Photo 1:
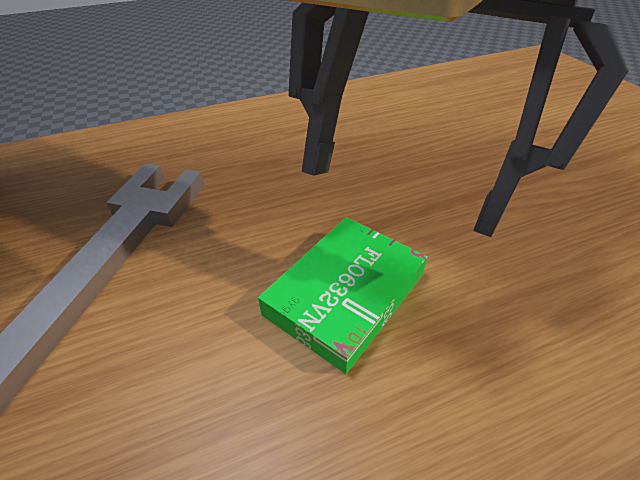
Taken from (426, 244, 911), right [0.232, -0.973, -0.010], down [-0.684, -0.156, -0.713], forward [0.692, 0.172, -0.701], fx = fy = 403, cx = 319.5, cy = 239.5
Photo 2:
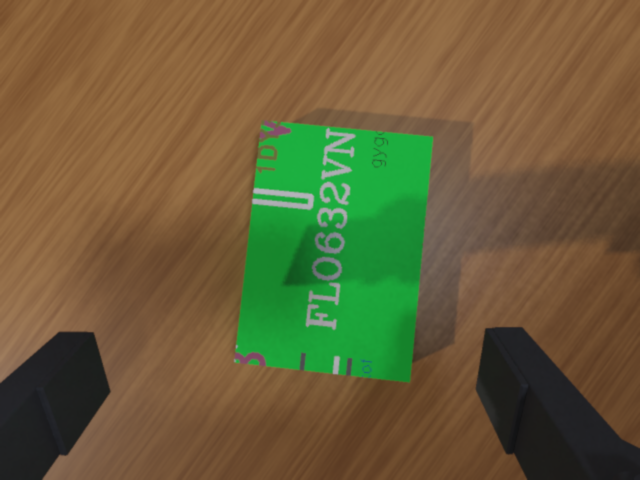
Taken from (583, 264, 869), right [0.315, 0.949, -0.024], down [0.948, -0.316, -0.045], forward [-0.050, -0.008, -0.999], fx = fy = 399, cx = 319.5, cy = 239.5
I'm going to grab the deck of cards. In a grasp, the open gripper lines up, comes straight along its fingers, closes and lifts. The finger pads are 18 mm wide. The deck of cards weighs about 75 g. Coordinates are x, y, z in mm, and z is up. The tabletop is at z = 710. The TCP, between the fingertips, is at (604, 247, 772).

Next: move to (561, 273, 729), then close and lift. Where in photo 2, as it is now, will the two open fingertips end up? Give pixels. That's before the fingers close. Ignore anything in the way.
(205, 191) and (462, 186)

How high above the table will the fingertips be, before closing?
19 mm

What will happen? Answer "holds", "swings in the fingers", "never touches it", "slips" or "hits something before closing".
holds
